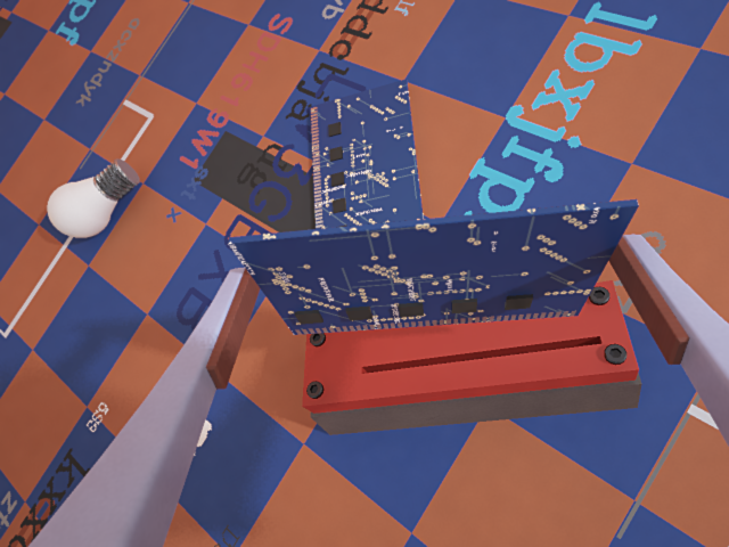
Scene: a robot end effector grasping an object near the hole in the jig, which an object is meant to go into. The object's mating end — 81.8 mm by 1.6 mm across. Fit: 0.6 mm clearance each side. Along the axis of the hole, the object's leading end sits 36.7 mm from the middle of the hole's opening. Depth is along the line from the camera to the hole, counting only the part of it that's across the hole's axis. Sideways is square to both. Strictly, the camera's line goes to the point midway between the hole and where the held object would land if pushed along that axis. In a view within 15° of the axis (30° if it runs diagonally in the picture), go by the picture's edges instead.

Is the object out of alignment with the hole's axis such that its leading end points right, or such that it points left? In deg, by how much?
10° left
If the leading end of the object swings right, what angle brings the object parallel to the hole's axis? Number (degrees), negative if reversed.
10
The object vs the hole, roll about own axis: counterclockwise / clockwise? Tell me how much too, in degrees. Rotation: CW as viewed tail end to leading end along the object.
0°
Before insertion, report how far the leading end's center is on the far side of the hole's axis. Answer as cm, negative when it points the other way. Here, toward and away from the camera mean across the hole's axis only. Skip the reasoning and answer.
-0.01
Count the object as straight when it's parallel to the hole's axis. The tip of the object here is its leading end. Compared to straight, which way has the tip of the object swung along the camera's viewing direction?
Away from the camera
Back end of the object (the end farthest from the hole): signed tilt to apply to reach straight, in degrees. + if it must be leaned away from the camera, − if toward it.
6°
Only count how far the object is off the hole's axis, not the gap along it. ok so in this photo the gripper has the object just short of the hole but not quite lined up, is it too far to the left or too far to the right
too far to the left
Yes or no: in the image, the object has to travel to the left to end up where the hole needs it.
No
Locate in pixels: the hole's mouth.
(473, 356)
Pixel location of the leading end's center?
(430, 323)
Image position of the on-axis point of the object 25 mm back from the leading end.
(427, 283)
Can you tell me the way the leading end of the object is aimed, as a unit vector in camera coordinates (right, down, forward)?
[0.15, 0.48, 0.87]
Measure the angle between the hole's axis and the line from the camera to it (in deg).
22
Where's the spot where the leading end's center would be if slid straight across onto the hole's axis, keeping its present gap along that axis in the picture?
(452, 312)
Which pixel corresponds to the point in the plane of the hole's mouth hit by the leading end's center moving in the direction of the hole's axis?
(455, 365)
